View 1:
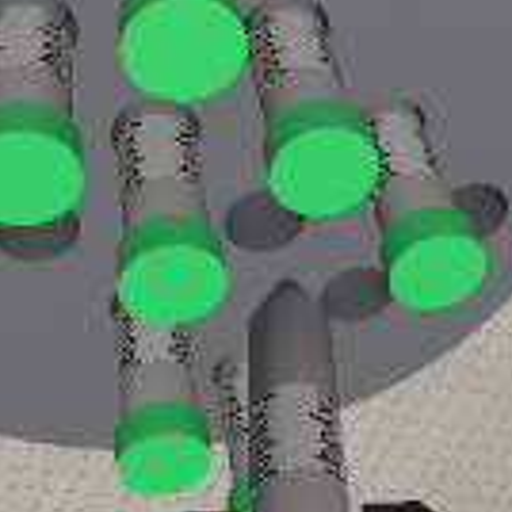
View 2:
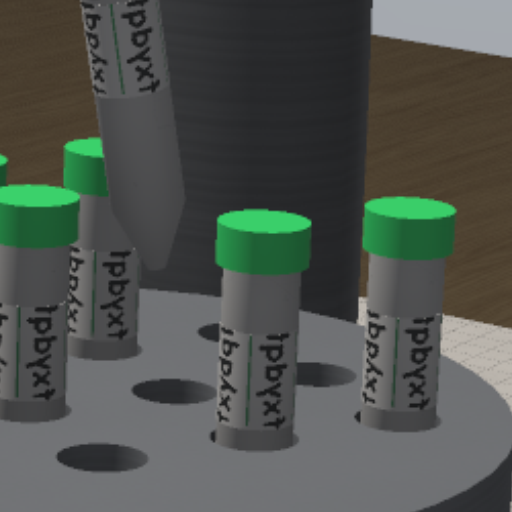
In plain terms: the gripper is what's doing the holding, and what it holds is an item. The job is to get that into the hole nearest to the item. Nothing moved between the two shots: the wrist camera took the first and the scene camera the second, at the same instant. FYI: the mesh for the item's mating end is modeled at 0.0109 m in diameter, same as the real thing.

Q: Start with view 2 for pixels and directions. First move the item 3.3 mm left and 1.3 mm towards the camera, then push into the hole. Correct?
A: No. That move goes the wrong way. Tilt the item's tail end 9.5° right and 5.0° away from the camera, pivoting on its tip. Shift the item 3.3 mm right and 1.3 mm towards the camera. Then push it straight in.

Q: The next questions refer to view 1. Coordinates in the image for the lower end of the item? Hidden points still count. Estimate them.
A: (287, 285)

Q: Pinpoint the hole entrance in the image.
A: (264, 221)

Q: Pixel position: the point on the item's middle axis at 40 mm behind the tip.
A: (298, 493)

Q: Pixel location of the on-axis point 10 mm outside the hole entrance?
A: (274, 264)

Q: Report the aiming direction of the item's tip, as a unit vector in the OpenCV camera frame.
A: [-0.13, -0.48, 0.87]

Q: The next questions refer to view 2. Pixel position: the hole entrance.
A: (174, 391)

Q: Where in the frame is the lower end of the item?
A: (156, 267)

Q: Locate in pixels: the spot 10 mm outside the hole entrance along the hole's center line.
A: (177, 326)

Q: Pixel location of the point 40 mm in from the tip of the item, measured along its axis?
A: (120, 4)

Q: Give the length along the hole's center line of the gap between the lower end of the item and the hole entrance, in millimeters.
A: 18.5 mm

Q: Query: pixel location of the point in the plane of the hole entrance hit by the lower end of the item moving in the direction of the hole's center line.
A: (152, 388)

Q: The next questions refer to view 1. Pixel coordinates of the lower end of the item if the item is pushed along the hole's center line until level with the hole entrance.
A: (268, 203)

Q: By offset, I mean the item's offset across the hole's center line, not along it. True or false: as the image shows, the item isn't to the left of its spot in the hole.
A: True

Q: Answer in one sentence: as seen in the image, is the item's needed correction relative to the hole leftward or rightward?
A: Its needed correction is leftward.
